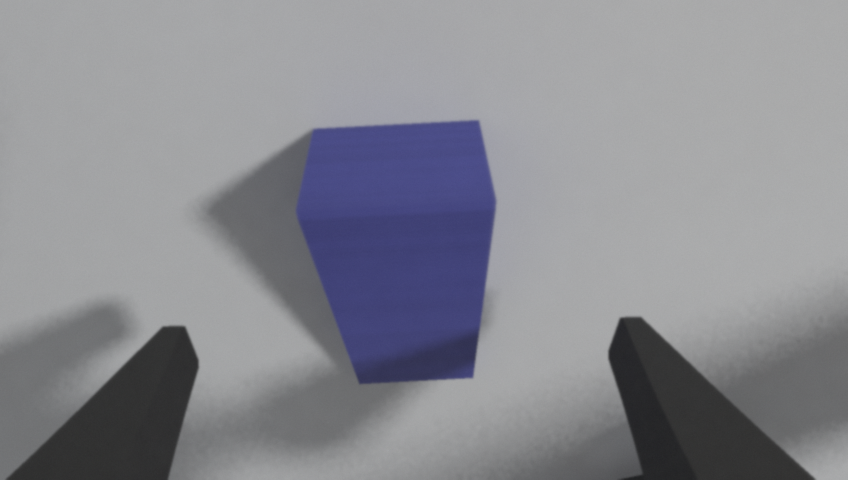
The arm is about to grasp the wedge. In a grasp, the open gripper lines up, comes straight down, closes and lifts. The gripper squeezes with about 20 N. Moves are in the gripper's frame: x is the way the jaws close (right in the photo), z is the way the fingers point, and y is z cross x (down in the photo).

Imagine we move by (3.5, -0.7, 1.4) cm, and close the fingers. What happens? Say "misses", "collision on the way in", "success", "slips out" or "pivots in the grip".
collision on the way in

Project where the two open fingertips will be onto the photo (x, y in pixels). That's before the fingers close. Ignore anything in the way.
(357, 272) and (753, 265)
